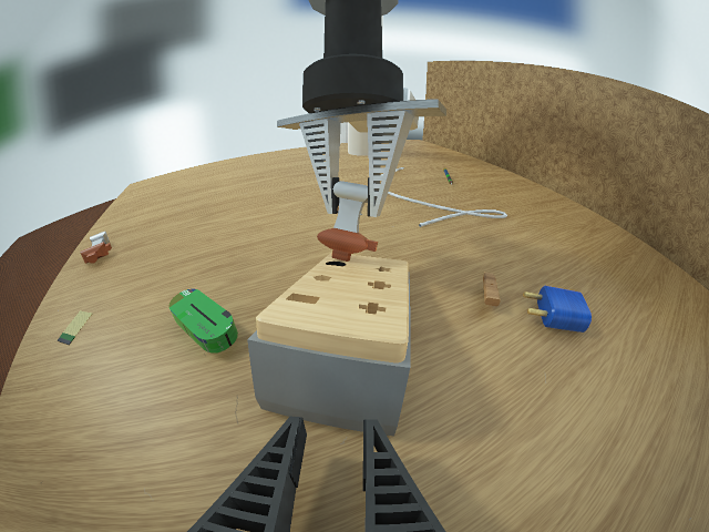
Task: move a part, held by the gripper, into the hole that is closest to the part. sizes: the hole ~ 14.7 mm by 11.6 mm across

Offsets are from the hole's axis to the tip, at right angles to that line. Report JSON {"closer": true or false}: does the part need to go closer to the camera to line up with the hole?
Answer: {"closer": true}
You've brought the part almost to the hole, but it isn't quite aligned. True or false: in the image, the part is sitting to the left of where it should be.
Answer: False
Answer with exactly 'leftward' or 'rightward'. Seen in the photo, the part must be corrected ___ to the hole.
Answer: leftward
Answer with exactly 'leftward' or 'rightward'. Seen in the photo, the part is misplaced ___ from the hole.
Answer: rightward
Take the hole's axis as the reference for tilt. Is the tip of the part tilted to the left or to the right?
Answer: The tip is tilted to the left.
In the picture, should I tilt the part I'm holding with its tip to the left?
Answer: No
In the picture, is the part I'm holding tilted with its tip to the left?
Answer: Yes
